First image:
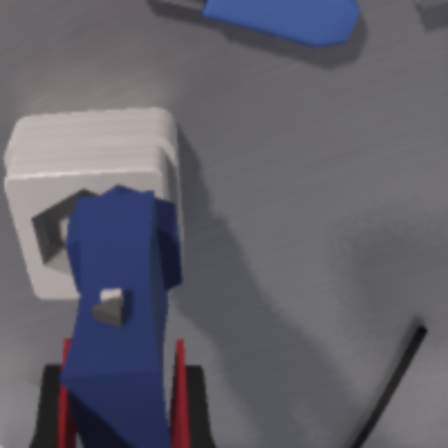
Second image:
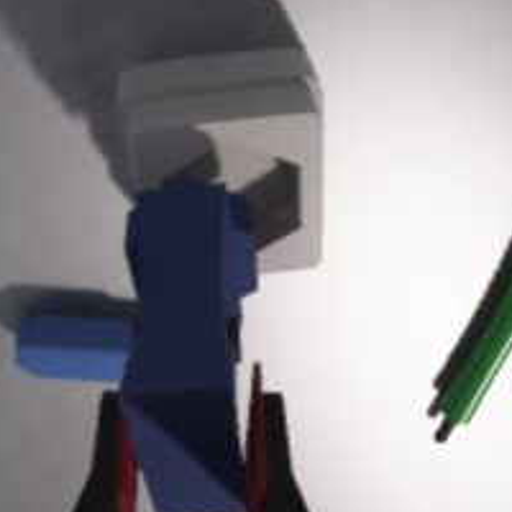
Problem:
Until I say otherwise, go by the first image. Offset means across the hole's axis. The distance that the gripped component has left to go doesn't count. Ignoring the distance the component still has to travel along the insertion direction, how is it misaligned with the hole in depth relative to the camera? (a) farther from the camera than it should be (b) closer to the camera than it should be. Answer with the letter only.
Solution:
b
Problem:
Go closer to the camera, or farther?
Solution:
Farther.
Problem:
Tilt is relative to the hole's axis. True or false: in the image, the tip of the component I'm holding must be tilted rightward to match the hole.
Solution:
True
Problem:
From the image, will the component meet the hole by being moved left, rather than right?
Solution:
Yes
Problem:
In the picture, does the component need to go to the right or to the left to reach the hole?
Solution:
It needs to go to the left.
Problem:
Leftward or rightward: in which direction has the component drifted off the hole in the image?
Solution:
Rightward
